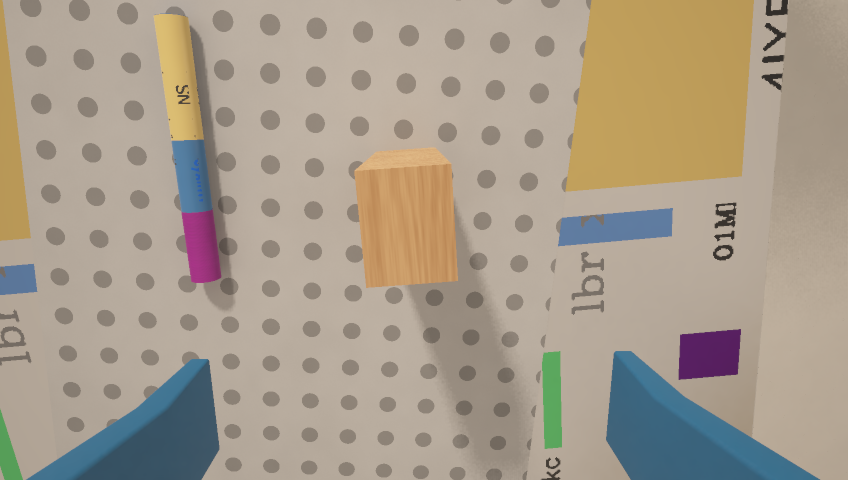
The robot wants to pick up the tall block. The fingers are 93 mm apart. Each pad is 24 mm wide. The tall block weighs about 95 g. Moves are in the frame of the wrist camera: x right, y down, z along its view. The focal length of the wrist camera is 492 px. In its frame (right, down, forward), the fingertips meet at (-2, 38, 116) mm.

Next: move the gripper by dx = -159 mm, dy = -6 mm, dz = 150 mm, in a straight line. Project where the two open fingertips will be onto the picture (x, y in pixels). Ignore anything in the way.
(38, 300) and (212, 297)

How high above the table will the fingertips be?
27 mm

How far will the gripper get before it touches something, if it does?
All the way
